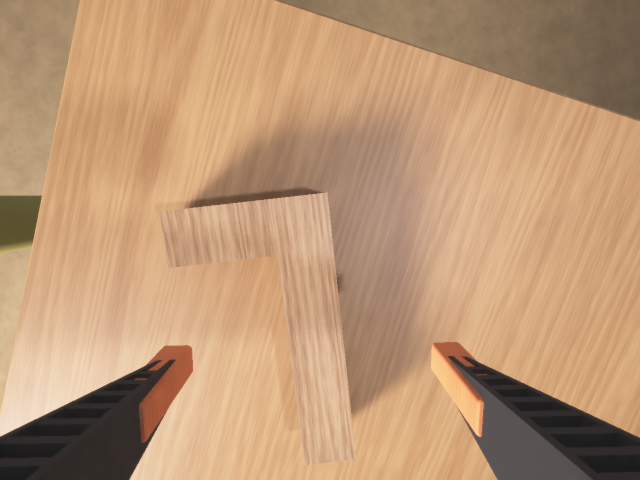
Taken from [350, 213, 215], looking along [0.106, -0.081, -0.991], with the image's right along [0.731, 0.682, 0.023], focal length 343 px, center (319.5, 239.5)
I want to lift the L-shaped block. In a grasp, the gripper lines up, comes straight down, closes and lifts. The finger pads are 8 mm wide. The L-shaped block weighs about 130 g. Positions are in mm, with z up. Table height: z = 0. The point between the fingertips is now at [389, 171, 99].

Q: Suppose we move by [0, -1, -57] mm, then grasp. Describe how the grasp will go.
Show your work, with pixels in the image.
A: Open fingertips: [228, 308] and [391, 307]
Their height above the table: 42 mm
Way in: clear.
Between the pads: nothing. They close 7 mm short of it.
Answer: The fingers miss it, and close on air.
